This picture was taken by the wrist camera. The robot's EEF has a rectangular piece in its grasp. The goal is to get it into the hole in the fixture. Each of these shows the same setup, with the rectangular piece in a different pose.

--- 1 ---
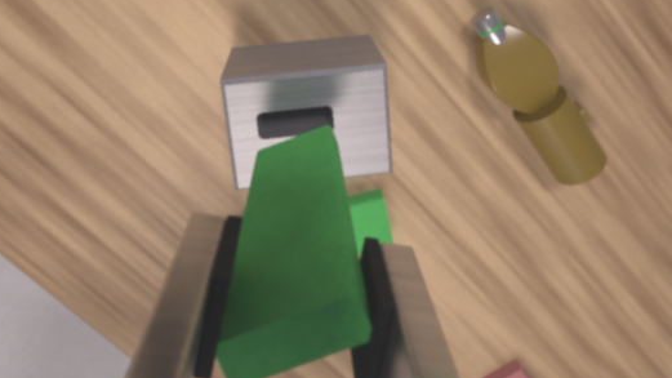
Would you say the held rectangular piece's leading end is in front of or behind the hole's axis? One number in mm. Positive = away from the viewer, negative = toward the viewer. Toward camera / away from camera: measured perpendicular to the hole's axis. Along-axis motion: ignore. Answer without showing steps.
2.1
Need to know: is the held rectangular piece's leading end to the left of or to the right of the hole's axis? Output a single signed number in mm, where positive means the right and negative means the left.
0.2
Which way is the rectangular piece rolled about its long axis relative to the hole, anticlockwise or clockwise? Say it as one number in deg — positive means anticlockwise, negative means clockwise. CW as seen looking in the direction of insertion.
15
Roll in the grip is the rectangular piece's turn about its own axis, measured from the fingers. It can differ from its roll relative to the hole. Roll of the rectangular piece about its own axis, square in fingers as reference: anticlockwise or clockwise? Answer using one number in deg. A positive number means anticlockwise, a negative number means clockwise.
31
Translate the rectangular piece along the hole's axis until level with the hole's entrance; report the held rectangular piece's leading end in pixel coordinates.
[296, 130]
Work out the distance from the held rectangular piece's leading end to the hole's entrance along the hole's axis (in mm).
10.5

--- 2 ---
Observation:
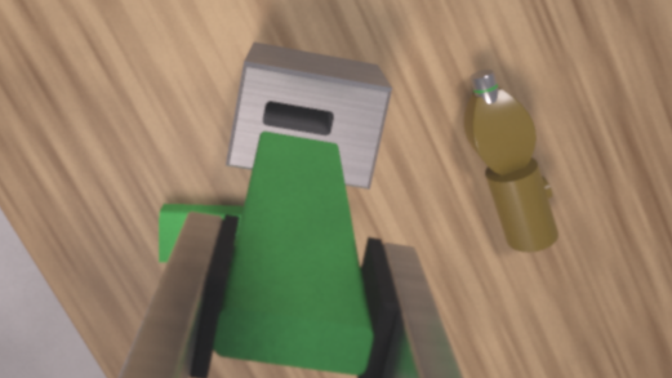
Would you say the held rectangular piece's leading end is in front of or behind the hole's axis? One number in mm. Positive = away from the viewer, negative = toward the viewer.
0.0
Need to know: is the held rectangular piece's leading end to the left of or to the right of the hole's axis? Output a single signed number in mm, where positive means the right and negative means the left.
0.0
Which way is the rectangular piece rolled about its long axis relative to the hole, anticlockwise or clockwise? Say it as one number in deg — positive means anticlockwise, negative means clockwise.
0
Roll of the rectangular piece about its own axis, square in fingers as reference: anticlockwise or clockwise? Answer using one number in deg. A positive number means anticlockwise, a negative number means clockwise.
0
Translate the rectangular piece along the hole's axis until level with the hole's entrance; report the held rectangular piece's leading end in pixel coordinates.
[298, 118]
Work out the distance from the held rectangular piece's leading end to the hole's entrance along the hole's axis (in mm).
22.4

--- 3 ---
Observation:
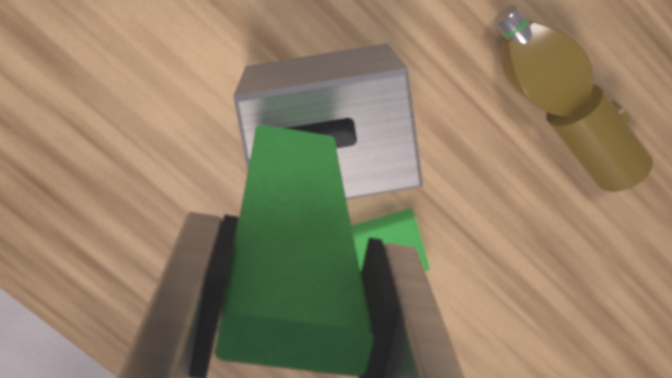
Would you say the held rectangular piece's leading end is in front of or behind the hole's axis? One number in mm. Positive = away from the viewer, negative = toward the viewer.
0.5
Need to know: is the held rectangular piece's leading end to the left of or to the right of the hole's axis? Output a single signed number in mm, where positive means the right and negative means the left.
-4.9
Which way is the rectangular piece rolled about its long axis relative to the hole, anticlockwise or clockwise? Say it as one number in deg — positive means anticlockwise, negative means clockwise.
-20
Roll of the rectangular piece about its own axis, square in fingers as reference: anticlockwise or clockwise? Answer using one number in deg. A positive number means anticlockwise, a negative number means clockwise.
0
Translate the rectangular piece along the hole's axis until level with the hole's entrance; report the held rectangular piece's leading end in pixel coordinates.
[293, 140]
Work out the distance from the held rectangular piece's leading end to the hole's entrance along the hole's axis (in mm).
2.1
